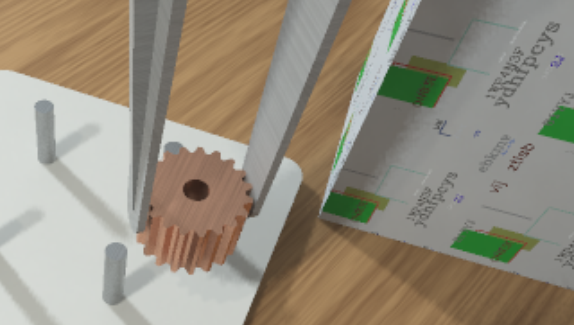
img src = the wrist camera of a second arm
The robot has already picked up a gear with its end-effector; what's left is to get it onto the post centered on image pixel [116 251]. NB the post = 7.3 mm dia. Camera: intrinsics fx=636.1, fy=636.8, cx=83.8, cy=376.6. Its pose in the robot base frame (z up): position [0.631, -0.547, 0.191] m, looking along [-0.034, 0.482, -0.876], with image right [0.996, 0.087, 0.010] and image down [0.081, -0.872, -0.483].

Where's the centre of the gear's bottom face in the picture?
[186, 230]
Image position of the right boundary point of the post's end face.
[127, 252]
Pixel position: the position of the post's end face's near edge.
[114, 259]
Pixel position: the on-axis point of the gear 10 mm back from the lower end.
[191, 209]
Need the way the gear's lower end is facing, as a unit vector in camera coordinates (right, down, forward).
[-0.01, 0.41, 0.91]
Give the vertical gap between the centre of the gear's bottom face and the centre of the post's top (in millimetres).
6.9 mm
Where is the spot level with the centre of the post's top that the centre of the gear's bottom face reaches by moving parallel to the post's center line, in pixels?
[183, 244]
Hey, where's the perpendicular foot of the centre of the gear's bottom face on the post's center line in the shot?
[117, 236]
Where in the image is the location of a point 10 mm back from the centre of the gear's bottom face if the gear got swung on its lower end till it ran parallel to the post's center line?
[191, 207]
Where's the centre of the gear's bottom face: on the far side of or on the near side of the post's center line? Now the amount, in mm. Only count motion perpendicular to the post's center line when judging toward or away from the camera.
far side, 6.3 mm
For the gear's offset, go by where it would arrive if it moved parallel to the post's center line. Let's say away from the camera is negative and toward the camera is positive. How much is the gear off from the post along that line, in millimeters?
-6.3 mm
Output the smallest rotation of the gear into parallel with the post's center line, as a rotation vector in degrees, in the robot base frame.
[-5, 0, 0]
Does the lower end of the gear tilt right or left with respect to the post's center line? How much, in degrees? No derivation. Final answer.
left, 1°
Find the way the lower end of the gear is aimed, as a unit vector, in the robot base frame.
[-0.01, 0.08, -1.00]
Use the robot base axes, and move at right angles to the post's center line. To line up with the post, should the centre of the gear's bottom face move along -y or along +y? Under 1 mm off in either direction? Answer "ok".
-y
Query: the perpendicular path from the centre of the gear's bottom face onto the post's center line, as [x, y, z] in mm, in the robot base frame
[-21.4, -4.7, 0.0]
